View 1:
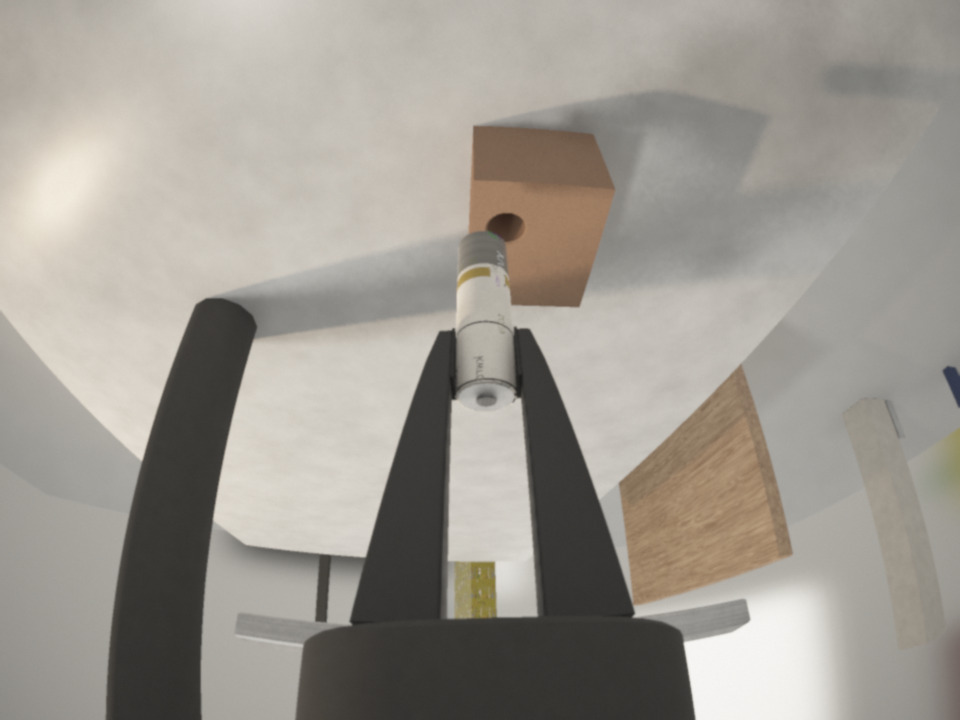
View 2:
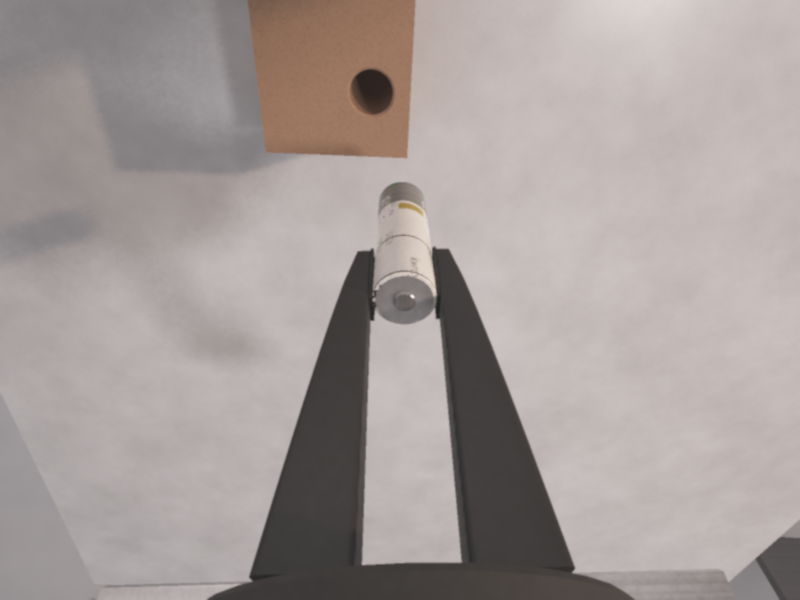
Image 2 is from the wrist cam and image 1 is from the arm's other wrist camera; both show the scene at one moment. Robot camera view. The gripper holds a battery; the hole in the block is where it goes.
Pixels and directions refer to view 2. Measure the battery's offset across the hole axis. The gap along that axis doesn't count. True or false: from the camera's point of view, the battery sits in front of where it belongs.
False
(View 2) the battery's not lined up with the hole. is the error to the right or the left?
to the right
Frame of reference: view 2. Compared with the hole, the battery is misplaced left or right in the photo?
Right
